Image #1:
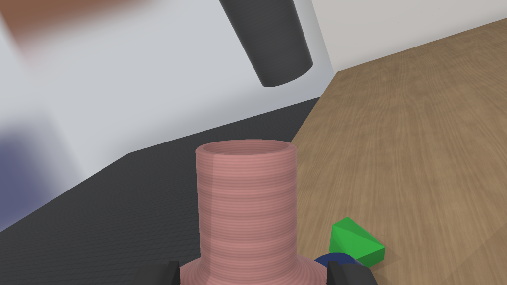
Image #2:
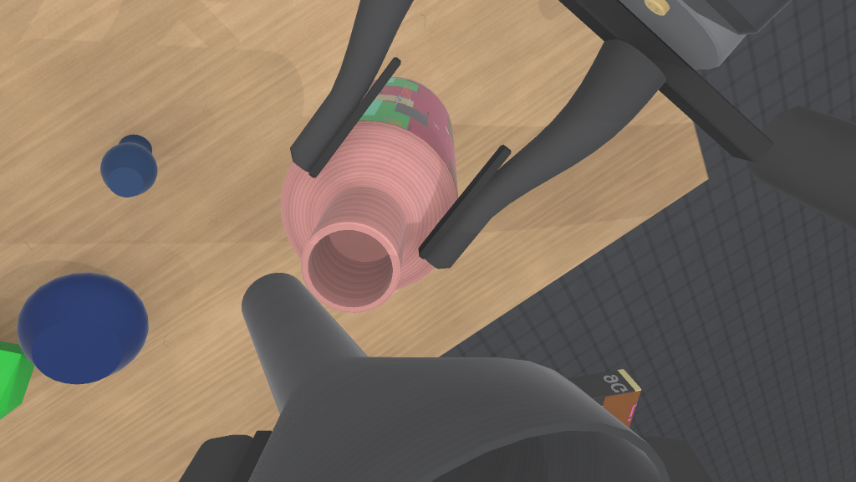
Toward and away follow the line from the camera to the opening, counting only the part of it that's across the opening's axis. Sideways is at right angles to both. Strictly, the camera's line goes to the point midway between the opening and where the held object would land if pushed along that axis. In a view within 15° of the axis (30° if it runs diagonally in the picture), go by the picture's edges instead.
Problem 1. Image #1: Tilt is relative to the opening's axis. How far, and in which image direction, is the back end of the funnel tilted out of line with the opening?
22° to the left

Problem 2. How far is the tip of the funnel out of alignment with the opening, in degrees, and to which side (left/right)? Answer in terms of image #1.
22 degrees, right

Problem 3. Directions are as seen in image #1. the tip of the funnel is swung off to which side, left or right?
right

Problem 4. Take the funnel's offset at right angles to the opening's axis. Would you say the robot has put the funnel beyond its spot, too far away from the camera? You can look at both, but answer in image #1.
Yes

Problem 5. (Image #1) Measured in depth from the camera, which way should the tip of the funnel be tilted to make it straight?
Toward the camera

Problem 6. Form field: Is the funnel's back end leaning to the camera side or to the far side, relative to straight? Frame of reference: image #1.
The back end leans 19° to the camera side.

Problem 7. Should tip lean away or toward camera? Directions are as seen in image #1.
toward

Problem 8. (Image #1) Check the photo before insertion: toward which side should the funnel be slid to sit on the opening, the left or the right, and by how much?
The left, 8.9 mm

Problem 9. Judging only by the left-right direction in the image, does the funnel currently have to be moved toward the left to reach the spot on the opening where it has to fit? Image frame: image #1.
Yes
